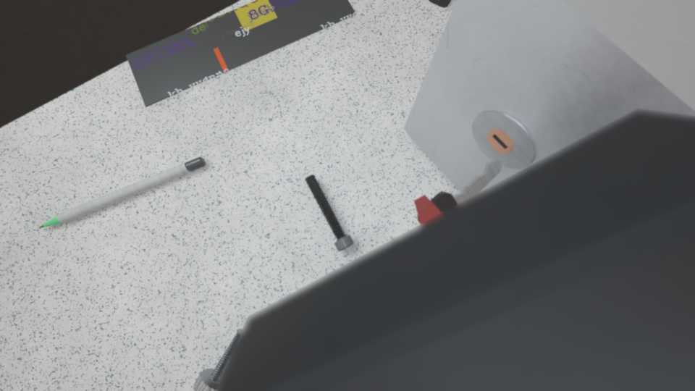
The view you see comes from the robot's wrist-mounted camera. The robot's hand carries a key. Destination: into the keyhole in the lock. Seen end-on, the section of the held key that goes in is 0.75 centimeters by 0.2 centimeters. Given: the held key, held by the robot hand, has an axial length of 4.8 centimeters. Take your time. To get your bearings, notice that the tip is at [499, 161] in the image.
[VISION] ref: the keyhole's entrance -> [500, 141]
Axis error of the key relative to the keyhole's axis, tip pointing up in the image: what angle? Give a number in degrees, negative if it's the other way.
2.9
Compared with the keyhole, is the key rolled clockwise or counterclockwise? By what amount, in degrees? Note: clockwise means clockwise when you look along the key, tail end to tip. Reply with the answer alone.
clockwise, 30.2°
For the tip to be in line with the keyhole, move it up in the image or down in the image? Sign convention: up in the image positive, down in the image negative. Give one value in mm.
6.7
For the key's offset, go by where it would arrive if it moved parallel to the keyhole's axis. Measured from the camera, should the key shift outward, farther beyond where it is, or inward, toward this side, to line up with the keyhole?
Inward
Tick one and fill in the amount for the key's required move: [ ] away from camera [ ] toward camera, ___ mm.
Toward camera, 4.3 mm
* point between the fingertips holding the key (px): [432, 220]
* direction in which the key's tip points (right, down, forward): [0.74, -0.66, 0.12]
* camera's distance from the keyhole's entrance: 14.4 cm
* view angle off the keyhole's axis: 54.6°
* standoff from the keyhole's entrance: 4.3 mm
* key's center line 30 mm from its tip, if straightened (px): [452, 201]
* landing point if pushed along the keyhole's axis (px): [506, 155]
